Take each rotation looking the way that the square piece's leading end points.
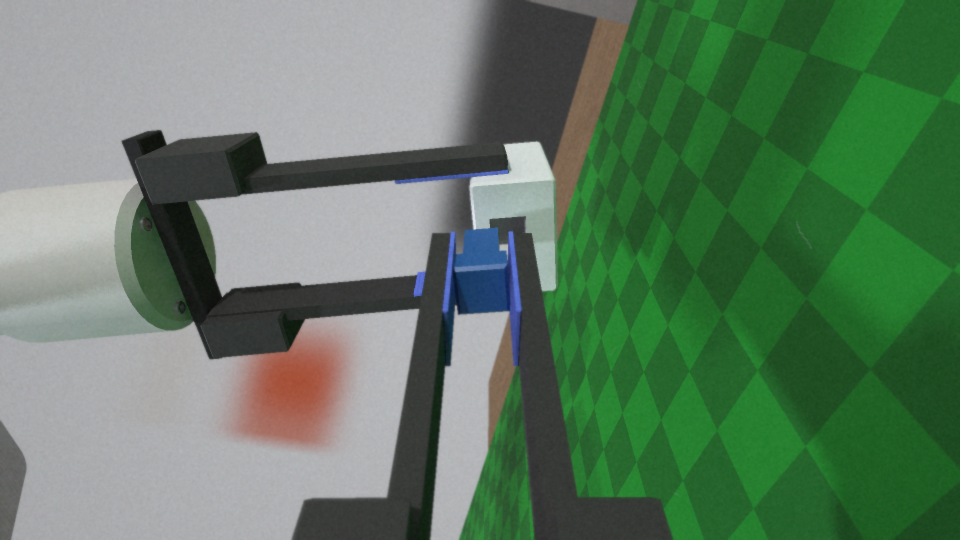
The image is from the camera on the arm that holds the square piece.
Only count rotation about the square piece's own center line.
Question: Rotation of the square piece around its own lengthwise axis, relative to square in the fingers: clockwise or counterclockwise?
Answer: counterclockwise
